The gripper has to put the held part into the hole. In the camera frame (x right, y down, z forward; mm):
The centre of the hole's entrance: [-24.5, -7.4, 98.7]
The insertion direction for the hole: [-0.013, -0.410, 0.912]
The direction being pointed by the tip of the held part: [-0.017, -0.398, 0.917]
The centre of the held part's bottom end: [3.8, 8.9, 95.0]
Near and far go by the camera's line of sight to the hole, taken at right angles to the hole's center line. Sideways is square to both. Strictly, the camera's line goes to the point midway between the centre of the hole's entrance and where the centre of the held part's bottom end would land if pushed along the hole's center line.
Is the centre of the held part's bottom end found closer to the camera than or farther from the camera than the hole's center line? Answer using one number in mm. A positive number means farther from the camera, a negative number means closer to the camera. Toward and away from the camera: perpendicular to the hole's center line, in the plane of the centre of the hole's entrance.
6.7
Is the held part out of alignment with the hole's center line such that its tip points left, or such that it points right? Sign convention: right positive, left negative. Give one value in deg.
0
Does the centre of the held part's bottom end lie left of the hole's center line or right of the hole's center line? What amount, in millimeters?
Right, 30.4 mm
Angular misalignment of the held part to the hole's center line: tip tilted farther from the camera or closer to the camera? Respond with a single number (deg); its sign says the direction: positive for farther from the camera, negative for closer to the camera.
1
